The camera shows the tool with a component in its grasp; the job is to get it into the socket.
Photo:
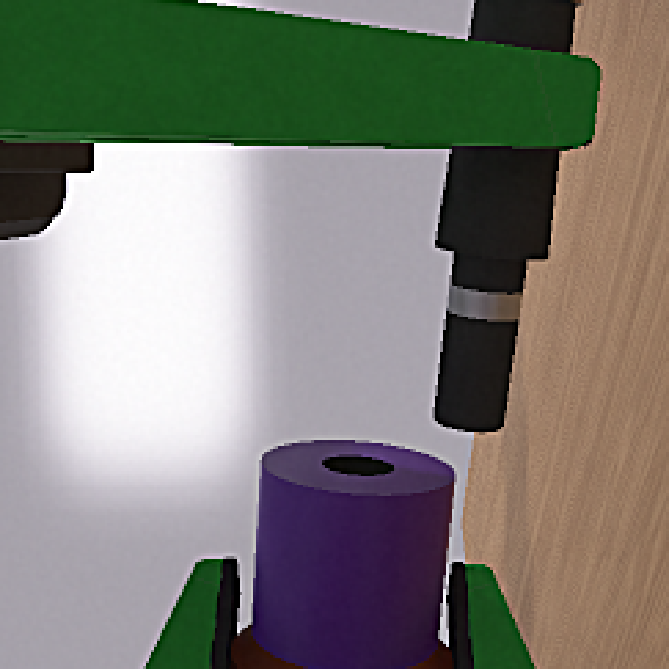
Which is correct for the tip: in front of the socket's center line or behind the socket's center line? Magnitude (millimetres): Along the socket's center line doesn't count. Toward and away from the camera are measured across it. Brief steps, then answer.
Tip at (468, 423), socket at (358, 465)
Gap along the axis ≈ 4.1 mm
Pushed straight in, it lands at (462, 475)
Its miss has a component of 0.7 px toward the viewer
Scale that way ≈ 3.56 px/mm
Offset = 0.7 / 3.56 = 0.2 mm
Answer: 0.2 mm in front
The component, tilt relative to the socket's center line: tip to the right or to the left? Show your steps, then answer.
Tip at (468, 423)
20 mm back along its center line: (506, 143)
If it were straight, that would be at (497, 143)
The difference has a component of 8.1 px to the right
At about 14.58 px/mm, that's 8.1 / 14.58 = 0.6 mm
Its rear end leans asin(0.6 / 20) = 2° that way, so its tip points to the left
Answer: left
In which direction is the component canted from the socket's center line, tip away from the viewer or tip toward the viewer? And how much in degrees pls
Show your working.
If it were straight, the component would be seen about 77° from end-on
It's seen about 75° from end-on
Its rear end leans 77 - 75 = 2° toward the viewer, so its tip points away from the viewer
Answer: 2° away
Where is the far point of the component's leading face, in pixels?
(467, 414)
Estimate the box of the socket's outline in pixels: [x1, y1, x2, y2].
[321, 455, 394, 475]
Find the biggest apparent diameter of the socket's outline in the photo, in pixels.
73
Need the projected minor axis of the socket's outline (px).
19
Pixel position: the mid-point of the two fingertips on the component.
(589, 109)
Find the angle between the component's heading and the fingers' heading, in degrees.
92
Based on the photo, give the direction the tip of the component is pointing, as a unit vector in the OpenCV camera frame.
[-0.10, 0.95, 0.30]
